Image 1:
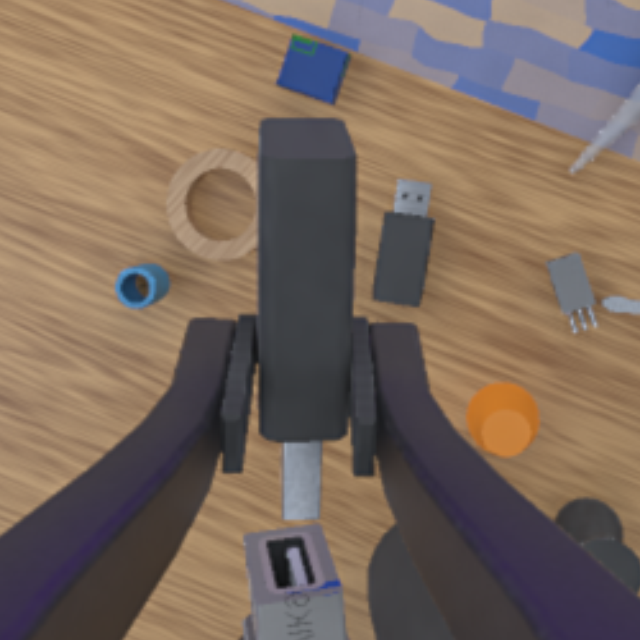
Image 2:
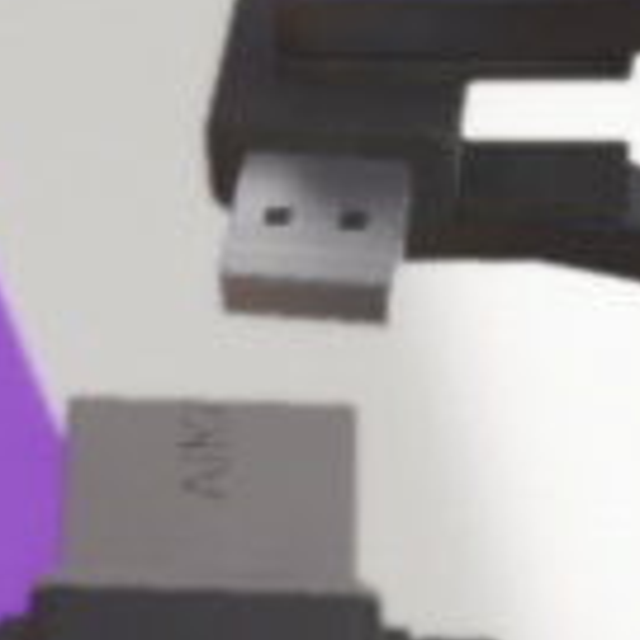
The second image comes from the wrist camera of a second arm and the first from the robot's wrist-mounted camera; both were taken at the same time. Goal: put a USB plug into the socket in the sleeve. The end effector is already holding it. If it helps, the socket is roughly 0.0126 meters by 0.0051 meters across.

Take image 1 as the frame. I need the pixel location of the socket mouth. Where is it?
(290, 561)
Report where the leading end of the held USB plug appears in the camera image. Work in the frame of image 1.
(298, 492)
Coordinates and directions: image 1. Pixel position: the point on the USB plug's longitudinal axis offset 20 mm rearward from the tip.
(301, 343)
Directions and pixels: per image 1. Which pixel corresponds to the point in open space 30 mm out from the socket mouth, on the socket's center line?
(267, 343)
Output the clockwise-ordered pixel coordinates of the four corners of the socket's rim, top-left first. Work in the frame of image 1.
(265, 541), (302, 535), (316, 583), (276, 590)
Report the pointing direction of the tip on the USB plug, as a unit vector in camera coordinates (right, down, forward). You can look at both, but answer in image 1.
[-0.01, 0.92, 0.40]
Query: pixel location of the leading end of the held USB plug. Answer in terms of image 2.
(304, 301)
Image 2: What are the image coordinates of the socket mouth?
(210, 444)
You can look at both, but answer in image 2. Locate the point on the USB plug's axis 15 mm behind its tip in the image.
(333, 147)
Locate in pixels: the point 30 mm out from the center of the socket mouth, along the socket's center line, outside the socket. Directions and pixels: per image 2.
(223, 92)
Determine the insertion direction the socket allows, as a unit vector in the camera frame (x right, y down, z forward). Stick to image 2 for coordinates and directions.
[-0.04, 0.89, -0.45]
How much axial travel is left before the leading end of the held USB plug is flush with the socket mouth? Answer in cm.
1.27 cm
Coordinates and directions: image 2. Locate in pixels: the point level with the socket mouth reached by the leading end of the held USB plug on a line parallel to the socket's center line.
(303, 458)
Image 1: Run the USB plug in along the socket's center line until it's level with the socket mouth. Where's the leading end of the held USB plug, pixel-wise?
(307, 584)
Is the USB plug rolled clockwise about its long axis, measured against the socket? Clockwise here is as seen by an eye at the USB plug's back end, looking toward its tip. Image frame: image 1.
Yes
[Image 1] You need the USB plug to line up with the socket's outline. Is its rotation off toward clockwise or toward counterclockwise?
It's off toward clockwise.
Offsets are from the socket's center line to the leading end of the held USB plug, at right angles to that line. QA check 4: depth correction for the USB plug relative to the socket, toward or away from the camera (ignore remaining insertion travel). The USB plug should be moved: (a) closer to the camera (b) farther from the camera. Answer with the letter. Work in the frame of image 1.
b
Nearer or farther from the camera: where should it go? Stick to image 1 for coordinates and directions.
farther
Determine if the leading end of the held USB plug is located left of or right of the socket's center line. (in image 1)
Right
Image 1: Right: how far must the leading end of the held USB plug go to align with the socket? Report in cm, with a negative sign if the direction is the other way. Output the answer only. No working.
-0.20
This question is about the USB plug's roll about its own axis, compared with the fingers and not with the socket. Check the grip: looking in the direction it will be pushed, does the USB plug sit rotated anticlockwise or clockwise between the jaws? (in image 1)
It sits rotated anticlockwise between the jaws.
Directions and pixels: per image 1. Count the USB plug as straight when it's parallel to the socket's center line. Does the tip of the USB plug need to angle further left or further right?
Further right
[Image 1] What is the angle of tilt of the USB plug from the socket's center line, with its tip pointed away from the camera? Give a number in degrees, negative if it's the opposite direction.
7.4
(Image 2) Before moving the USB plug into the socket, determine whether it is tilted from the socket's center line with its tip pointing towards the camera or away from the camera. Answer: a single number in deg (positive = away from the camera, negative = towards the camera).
-5.2
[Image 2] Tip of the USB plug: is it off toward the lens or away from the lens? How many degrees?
Toward the lens, 5.2°
